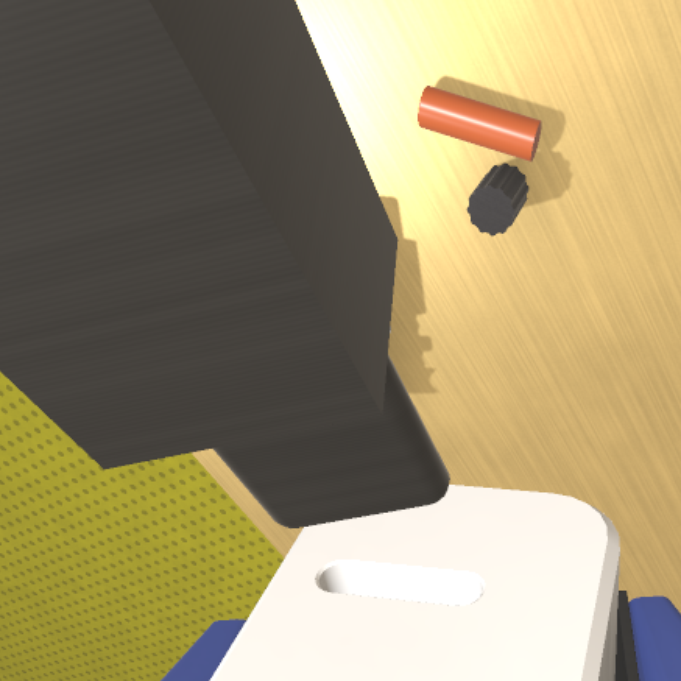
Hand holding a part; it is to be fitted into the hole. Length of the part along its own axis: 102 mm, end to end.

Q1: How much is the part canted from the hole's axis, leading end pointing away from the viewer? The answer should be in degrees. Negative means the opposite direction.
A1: 11
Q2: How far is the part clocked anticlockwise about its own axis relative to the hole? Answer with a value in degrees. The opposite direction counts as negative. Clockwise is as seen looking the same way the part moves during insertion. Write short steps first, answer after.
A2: Across its leading end, its midline runs from [282, 515] to [446, 486]
Matched to the hole, that would run from [285, 502] to [445, 499]
So it's rolled about 11° anticlockwise
So: 11
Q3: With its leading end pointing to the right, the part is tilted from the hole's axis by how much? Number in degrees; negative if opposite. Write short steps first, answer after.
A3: Leading end at [363, 501]
20 mm back along its center line: [188, 242]
If it were straight, that would be at [290, 180]
The difference has a component of 109.9 px to the left
At about 21.85 px/mm, that's 109.9 / 21.85 = 5.0 mm
Its rear end leans asin(5.0 / 20) = 14° that way, so its leading end points to the right
So: 14
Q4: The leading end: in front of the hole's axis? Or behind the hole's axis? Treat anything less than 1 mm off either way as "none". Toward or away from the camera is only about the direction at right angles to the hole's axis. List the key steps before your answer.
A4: Leading end at [363, 501], hole at [399, 581]
Gap along the axis ≈ 9.8 mm
Pushed straight in, it lands at [387, 606]
Its miss has a component of 21.4 px toward the viewer
Scale that way ≈ 9.13 px/mm
Offset = 21.4 / 9.13 = 2.3 mm
So: In front
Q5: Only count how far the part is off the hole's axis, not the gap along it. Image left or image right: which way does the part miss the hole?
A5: Image left
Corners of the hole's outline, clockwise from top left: [328, 559], [485, 575], [475, 605], [312, 588]
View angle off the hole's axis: 48°
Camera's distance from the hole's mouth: 6.4 cm
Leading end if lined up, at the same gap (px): [378, 477]
